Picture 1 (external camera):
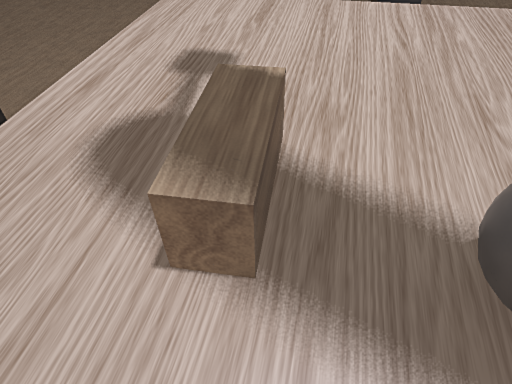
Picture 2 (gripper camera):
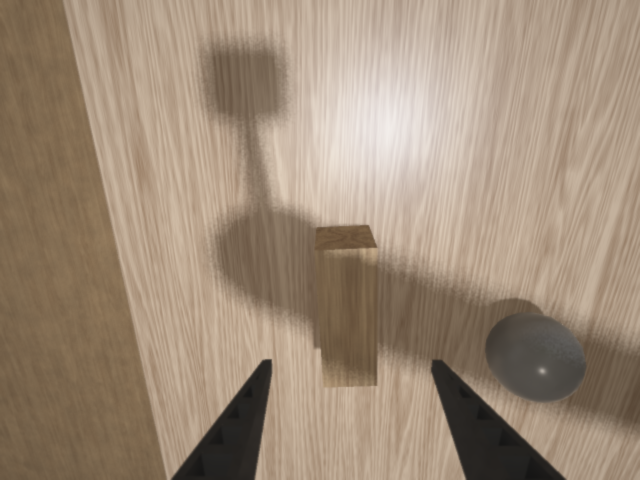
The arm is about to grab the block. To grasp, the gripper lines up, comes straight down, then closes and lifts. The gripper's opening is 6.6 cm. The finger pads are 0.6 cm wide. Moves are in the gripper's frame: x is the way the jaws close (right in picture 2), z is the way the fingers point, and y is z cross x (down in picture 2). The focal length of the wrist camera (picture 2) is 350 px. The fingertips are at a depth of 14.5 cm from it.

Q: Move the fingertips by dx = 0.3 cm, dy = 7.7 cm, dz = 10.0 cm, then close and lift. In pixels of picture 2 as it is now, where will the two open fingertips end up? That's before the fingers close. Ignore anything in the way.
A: (300, 358) and (387, 358)

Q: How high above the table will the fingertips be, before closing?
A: 2.1 cm

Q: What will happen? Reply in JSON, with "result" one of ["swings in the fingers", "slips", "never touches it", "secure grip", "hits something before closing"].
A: {"result": "secure grip"}

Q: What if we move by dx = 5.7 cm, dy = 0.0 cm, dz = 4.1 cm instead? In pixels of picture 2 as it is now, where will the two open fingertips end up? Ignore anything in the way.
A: (392, 311) and (519, 311)

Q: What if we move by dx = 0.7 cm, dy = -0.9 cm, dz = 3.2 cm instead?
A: (294, 306) and (428, 305)
